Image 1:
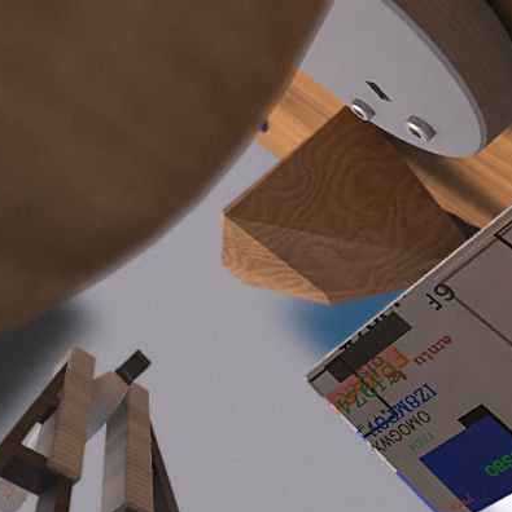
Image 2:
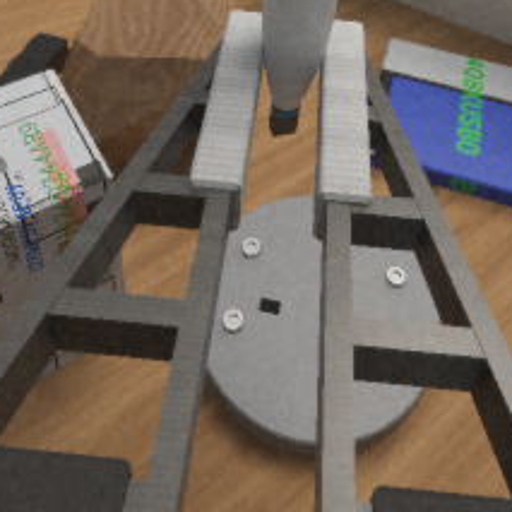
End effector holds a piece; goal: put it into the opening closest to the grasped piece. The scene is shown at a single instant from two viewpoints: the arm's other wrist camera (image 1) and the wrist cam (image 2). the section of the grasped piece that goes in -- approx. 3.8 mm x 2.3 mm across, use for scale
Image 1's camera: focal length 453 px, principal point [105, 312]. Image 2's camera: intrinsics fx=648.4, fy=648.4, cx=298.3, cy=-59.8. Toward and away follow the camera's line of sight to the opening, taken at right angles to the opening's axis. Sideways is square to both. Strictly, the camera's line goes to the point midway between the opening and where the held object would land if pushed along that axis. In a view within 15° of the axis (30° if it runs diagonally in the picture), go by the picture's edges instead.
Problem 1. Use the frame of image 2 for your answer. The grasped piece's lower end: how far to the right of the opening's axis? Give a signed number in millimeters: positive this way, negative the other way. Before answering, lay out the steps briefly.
Tip at [282, 130], opening at [269, 306]
Gap along the axis ≈ 56.0 mm
Pushed straight in, it lands at [264, 327]
Its miss has a component of 3.5 px to the left
Scale that way ≈ 4.99 px/mm
Offset = 3.5 / 4.99 = 0.7 mm
Answer: -0.7
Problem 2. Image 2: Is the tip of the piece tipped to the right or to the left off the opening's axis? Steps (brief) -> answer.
Tip at [282, 130]
20 mm back along its center line: [296, 24]
If it were straight, that would be at [291, 28]
The difference has a component of 5.0 px to the right
At about 7.29 px/mm, that's 5.0 / 7.29 = 0.7 mm
Its back end leans asin(0.7 / 20) = 2° that way, so its tip points to the left
Answer: Left
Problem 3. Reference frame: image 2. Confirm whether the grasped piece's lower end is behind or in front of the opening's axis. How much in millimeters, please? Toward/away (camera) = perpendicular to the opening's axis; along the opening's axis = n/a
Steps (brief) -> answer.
Image 2: tip at [282, 130], opening at [269, 306]
Image 1: tip at [143, 357], opening at [378, 91]
Let g be the gap along the axis, d the offset away from image 2's camera, and s the offset to the right in image 2
s ≈ -0.7 mm
In image 2 it looks 23.4 mm out along the axis: 0.49 g + 0.87 d = 23.4
In image 1 it looks 54.0 mm out along the axis: 0.98 g + 0.2 d - 0.08 s = 54.0
Solving: g = 56.0 mm, d = -4.6 mm
Answer: In front, 4.6 mm
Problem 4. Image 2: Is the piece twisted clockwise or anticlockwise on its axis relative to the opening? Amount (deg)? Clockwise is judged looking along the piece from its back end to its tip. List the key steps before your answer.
Across its tip, its midline runs from [270, 132] to [293, 128]
Matched to the opening, that would run from [270, 127] to [294, 132]
So it's rolled about 28° anticlockwise
Answer: Anticlockwise, 28 deg
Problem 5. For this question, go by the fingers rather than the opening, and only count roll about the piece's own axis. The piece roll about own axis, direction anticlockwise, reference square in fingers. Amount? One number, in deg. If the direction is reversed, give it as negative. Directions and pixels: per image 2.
22
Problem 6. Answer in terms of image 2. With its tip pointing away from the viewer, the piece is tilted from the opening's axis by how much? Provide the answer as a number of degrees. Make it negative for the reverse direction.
-3
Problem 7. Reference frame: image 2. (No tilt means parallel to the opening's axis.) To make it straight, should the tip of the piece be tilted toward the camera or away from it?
The tip should be tilted 3° away from the camera.
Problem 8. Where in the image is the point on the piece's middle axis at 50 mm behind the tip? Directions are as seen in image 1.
[8, 482]
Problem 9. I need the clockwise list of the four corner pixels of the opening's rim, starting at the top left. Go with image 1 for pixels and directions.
[364, 80], [374, 82], [392, 102], [381, 99]
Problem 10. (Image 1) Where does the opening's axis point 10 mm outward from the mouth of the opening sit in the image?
[324, 148]
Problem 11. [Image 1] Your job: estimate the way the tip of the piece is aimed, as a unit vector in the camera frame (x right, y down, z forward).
[0.61, -0.65, -0.45]
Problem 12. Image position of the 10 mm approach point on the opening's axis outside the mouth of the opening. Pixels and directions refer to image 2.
[272, 277]
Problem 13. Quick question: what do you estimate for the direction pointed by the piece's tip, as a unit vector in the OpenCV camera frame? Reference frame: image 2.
[-0.11, 0.87, 0.48]
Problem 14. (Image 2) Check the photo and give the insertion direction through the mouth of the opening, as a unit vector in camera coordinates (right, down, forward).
[-0.08, 0.85, 0.52]
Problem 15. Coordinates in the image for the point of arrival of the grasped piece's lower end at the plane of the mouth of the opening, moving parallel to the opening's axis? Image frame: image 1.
[396, 96]
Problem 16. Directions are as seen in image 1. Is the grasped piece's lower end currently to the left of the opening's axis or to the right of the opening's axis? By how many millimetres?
Right, 2.4 mm
